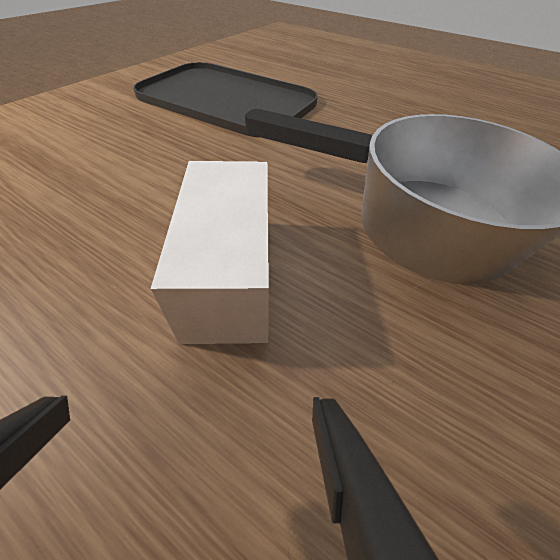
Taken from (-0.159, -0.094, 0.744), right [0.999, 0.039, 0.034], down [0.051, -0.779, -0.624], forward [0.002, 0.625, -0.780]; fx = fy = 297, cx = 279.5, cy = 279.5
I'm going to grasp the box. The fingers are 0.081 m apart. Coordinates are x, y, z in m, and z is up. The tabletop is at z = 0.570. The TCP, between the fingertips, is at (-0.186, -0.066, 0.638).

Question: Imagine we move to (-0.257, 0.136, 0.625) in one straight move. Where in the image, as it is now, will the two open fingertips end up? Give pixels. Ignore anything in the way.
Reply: (111, 141) and (214, 144)

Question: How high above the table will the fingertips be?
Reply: 0.055 m

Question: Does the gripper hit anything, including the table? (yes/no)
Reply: yes
